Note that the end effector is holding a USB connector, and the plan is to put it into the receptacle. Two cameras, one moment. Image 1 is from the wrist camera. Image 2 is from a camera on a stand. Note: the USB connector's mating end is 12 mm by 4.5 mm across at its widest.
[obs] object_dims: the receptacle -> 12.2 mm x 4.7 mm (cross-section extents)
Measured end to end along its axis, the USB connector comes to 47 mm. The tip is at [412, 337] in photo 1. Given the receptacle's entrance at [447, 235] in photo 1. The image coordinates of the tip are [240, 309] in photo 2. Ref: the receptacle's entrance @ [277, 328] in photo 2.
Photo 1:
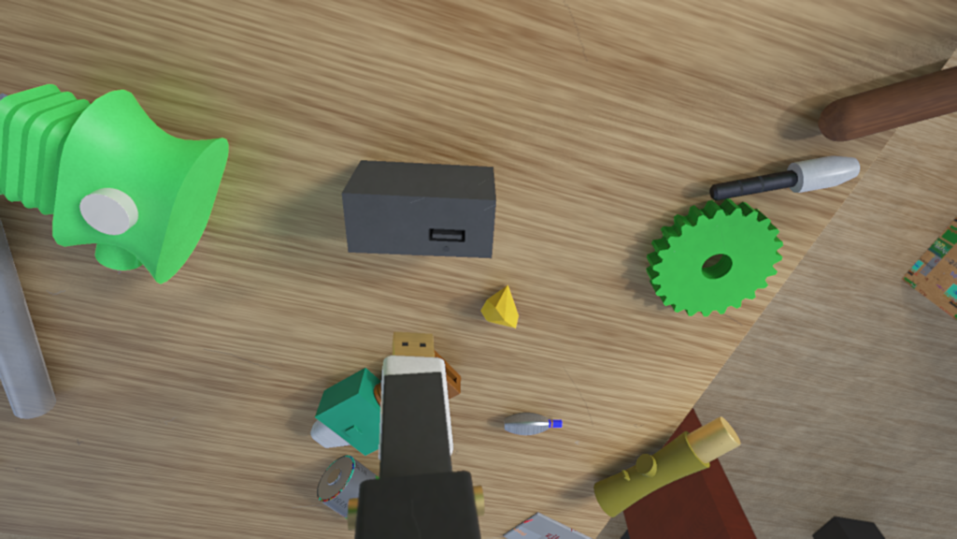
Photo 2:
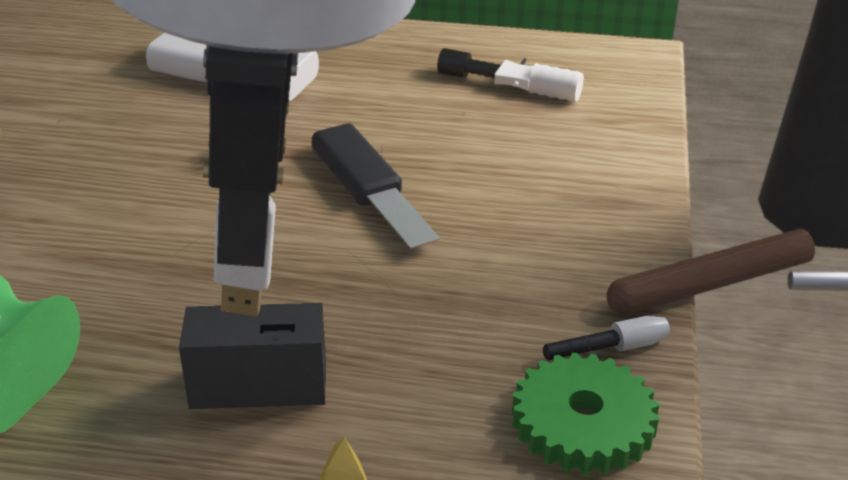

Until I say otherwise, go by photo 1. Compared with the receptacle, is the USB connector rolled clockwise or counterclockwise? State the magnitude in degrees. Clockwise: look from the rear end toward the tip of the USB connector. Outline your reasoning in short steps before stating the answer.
Across its tip, its midline runs from [392, 336] to [431, 338]
Matched to the receptacle, that would run from [392, 338] to [432, 336]
So it's rolled about 8° clockwise
=> 8° clockwise

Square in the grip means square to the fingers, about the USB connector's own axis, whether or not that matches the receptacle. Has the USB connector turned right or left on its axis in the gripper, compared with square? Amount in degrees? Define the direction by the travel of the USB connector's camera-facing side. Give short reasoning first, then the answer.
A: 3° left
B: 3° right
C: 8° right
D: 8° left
Across its tip, its midline runs from [392, 336] to [431, 338]
Square in the fingers, that would run from [392, 338] to [432, 336]
So it's rolled about 8° right
=> C

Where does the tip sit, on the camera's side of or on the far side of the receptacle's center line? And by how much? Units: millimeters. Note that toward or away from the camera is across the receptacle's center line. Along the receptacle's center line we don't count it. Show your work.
Photo 1: tip at [412, 337], receptacle at [447, 235]
Photo 2: tip at [240, 309], receptacle at [277, 328]
Let g be the gap along the axis, d the offset away from photo 1's camera, and s the offset to the right in photo 1
s ≈ -6.3 mm
In photo 1 it looks 32.5 mm out along the axis: 0.48 g + 0.87 d + 0.04 s = 32.5
In photo 2 it looks 7.2 mm out along the axis: 0.76 g - 0.64 d - 0.15 s = 7.2
Solving: g = 27.3 mm, d = 22.6 mm
=> 22.6 mm to the far side

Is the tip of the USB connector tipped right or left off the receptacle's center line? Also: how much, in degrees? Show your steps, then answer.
Tip at [412, 337]
10 mm back along its center line: [413, 360]
If it were straight, that would be at [408, 360]
The difference has a component of 4.5 px right
At about 3.45 px/mm, that's 4.5 / 3.45 = 1.3 mm
Its rear end leans asin(1.3 / 10) = 7° that way, so its tip points left
=> 7° left

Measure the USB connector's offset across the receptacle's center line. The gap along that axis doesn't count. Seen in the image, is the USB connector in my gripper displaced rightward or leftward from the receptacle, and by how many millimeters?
Leftward, 6.3 mm
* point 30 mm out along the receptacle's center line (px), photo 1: [441, 286]
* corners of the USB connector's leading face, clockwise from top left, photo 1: [393, 330], [432, 333], [430, 344], [392, 342]
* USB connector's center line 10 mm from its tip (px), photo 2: [241, 285]
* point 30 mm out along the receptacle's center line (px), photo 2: [271, 261]
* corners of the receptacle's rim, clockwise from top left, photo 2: [260, 324], [295, 323], [294, 332], [259, 333]
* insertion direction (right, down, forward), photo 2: [-0.01, 0.80, 0.60]
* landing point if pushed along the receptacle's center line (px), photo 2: [247, 371]
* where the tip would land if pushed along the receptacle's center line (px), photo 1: [421, 287]

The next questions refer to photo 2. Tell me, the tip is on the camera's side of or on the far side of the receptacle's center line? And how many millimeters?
20.2 mm to the camera's side

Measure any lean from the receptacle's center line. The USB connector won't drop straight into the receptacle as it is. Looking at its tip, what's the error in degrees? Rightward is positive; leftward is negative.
-7°
